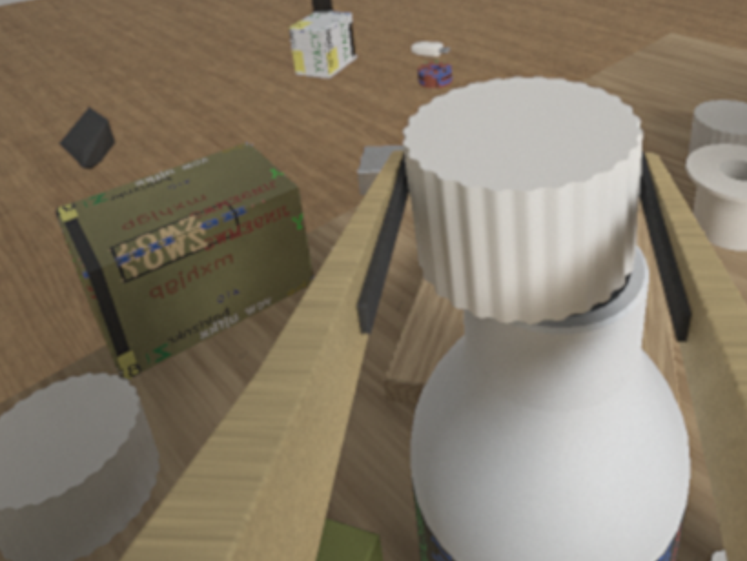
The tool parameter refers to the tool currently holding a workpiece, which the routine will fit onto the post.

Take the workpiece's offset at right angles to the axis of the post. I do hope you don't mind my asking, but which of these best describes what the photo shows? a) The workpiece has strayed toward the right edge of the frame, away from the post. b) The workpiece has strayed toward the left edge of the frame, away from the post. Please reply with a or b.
b

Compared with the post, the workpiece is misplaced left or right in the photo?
Left

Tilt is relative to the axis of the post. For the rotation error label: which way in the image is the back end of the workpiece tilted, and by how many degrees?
Left, 2°

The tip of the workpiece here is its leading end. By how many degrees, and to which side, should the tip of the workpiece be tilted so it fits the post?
2° to the left

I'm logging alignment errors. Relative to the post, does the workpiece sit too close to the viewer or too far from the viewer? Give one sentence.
It sits too far from the viewer.

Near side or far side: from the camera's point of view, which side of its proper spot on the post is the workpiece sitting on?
Far side
